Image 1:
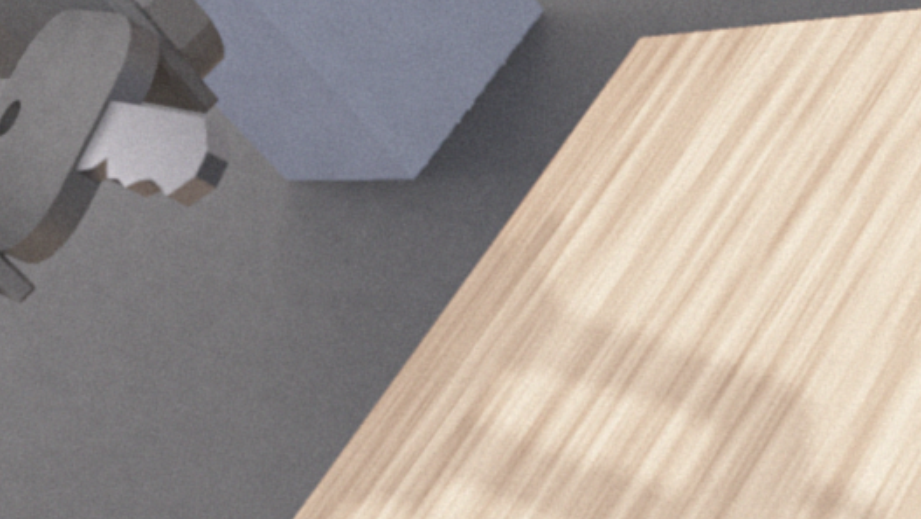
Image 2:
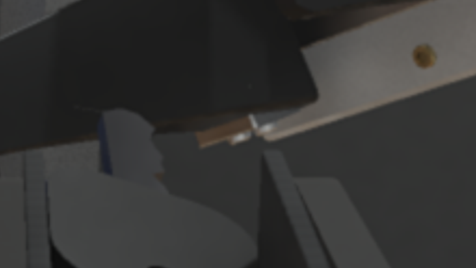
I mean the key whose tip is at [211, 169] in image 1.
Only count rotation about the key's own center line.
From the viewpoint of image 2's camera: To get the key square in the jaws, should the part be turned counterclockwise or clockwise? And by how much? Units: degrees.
Counterclockwise, 19 degrees
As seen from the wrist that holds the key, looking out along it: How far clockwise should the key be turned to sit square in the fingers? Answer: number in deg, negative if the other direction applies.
-19
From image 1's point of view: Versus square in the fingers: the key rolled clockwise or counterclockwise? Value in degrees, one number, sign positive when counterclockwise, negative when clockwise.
19
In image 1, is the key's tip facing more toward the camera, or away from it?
Toward
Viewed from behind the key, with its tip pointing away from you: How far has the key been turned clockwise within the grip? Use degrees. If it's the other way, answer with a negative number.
19
